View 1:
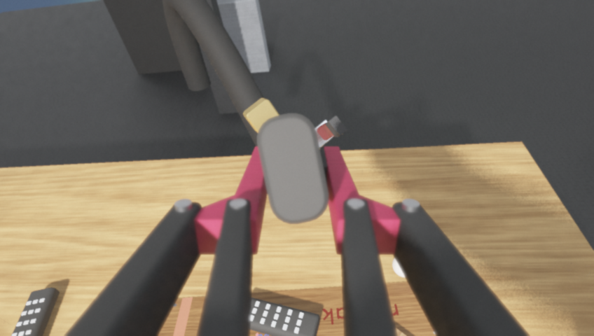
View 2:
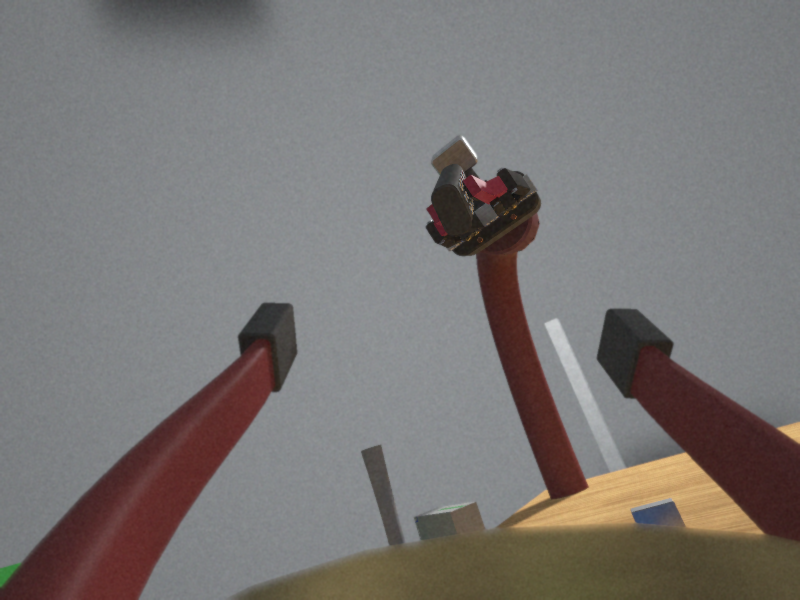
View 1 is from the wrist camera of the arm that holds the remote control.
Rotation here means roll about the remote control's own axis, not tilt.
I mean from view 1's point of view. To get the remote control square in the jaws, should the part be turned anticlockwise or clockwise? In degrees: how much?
11° clockwise
